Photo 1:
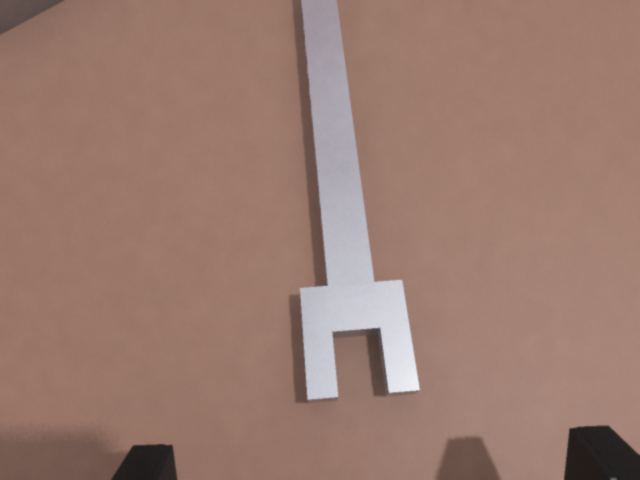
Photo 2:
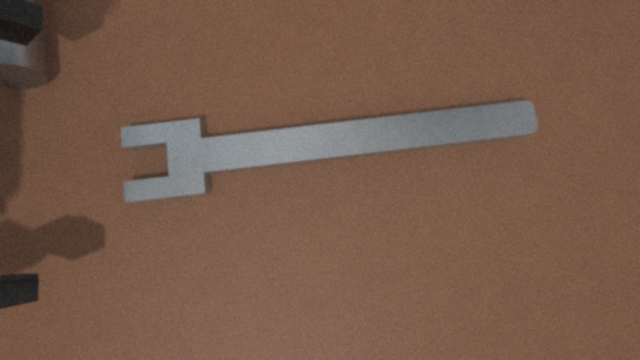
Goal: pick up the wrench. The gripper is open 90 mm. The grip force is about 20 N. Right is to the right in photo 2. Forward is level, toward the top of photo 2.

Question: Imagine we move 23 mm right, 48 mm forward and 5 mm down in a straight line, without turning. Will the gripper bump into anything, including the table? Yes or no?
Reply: No
